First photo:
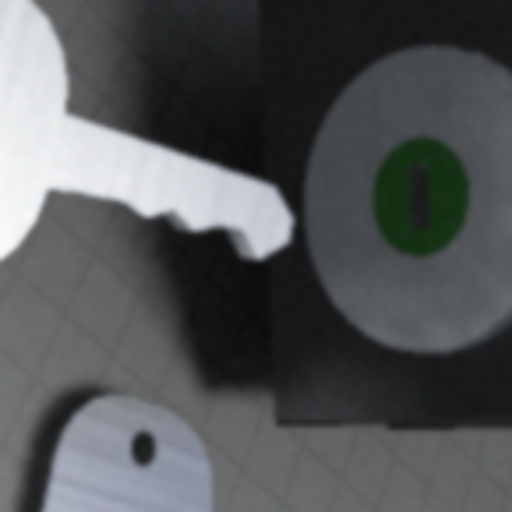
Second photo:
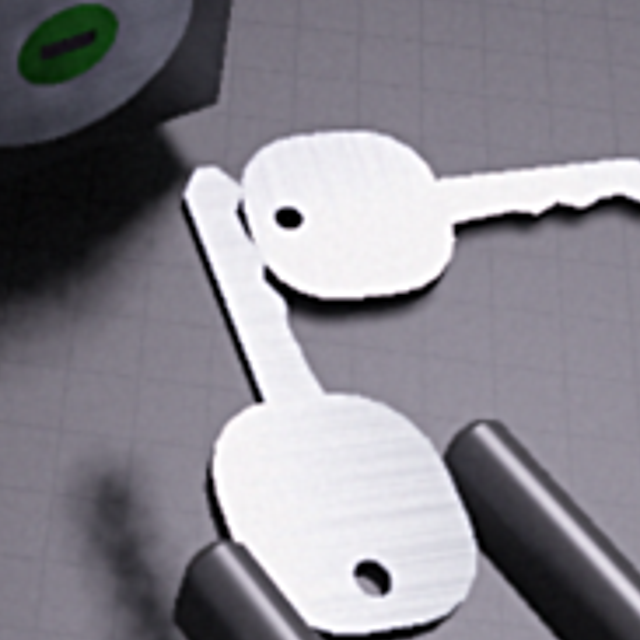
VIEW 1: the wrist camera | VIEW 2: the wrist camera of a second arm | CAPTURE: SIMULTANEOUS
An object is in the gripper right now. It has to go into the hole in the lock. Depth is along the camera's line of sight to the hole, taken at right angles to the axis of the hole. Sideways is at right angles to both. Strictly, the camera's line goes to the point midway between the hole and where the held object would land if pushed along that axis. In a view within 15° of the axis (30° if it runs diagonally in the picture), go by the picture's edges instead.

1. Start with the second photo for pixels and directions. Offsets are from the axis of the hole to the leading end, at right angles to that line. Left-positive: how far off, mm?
-4.6 mm
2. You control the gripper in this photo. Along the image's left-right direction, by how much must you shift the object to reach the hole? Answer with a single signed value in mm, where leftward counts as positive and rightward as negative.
+4.6 mm
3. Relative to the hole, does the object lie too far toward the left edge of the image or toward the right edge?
It lies too far toward the right edge.
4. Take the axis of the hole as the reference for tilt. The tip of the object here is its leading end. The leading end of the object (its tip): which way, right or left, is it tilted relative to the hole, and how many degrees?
Right, 10.1°
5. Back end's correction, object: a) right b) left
a
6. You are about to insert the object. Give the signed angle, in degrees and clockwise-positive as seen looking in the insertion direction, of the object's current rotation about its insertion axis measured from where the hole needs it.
+10.4°
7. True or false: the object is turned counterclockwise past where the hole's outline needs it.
False
